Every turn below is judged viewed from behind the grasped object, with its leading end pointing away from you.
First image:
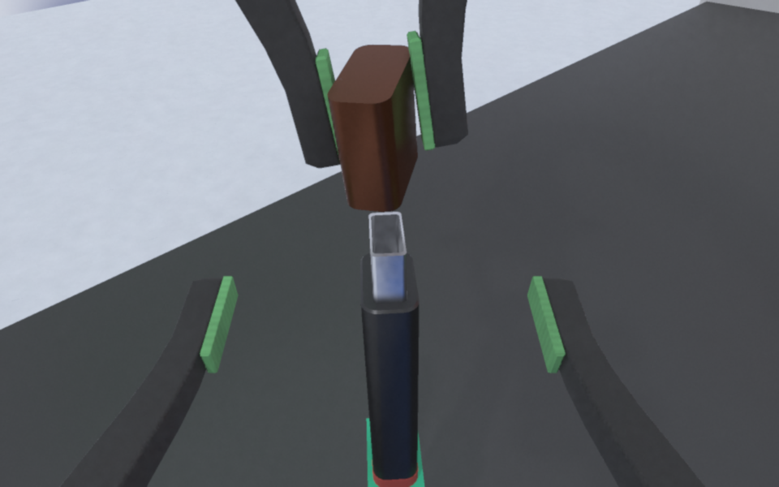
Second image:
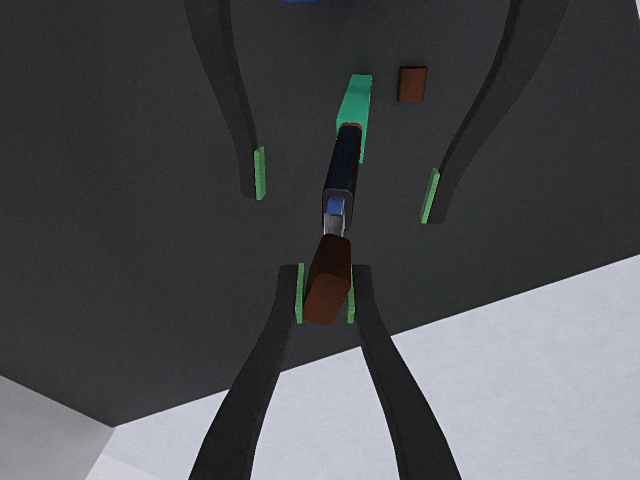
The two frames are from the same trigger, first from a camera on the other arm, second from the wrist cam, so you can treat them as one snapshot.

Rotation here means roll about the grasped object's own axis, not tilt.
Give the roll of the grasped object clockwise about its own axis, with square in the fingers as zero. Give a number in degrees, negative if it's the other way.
+19
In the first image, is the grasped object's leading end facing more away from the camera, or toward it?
Away
